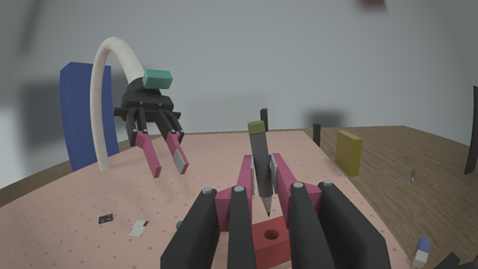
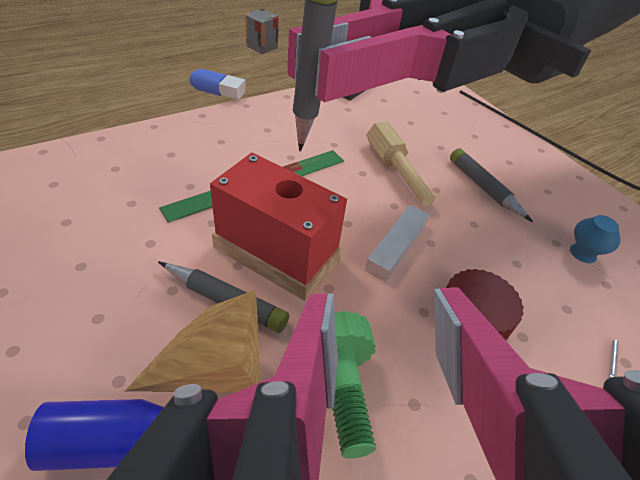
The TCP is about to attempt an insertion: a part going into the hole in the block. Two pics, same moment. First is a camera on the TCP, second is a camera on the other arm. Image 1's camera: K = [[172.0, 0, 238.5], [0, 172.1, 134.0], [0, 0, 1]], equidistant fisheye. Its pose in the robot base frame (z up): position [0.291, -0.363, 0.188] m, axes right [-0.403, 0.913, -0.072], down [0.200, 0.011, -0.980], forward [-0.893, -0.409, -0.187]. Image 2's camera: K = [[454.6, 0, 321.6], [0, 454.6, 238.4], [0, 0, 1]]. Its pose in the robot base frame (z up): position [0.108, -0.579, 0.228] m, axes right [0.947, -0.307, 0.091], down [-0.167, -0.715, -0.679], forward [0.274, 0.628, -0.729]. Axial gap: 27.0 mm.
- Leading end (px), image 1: (269, 216)
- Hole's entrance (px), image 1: (271, 234)
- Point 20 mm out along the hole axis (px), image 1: (272, 219)
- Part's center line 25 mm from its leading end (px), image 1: (266, 193)
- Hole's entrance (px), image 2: (289, 189)
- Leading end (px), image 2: (300, 150)
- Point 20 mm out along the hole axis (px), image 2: (290, 160)
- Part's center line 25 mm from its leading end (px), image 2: (305, 110)
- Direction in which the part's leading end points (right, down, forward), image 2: [-0.15, 0.61, 0.78]
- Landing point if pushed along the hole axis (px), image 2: (297, 190)
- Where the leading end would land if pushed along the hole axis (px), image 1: (268, 236)
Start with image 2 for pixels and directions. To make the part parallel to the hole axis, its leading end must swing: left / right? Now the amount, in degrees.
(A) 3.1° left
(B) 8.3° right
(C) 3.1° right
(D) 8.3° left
C
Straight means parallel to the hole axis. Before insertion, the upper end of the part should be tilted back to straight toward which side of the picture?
Left
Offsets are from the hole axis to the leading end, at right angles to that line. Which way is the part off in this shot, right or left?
It's off to the right.
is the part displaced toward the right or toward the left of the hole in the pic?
toward the right
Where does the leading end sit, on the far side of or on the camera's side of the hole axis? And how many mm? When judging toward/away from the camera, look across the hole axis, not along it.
1 mm to the camera's side
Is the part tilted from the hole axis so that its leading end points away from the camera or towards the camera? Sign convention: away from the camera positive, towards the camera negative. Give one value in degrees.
5.1
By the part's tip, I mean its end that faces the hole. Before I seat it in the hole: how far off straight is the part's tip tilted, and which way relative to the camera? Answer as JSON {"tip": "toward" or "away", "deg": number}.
{"tip": "away", "deg": 5.1}
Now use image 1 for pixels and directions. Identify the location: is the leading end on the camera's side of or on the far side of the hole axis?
Camera's side
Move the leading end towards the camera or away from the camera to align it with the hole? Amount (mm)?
4 mm away
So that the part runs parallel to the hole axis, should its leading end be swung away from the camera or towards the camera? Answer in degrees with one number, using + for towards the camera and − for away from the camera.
0.0
